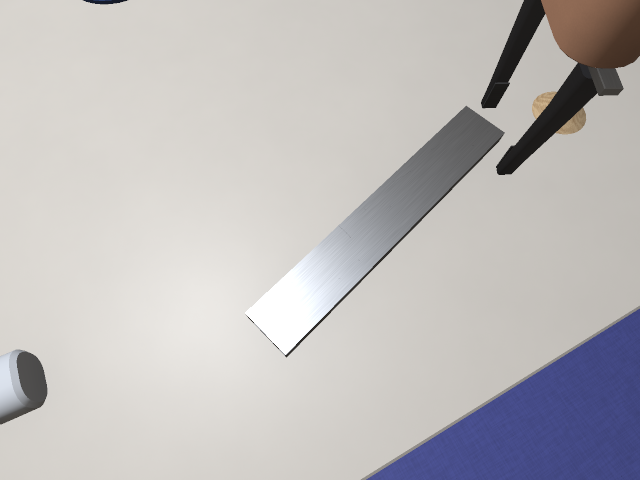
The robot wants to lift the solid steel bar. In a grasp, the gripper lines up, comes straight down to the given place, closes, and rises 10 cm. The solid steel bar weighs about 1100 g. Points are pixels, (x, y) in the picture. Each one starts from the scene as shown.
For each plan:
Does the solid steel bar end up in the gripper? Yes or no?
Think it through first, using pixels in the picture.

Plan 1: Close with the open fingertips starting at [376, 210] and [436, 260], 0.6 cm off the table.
Way in: a finger hits the solid steel bar at [372, 211].
Answer: No

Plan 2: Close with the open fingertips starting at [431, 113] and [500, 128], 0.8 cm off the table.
Way in: a finger hits the solid steel bar at [501, 130].
Answer: No

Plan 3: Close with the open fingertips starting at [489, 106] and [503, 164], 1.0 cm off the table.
Way in: clear.
The fingers overlap it by 0.3 cm from their tips.
They meet a corner or a slope.
That's too steep for friction to hold.
Answer: No
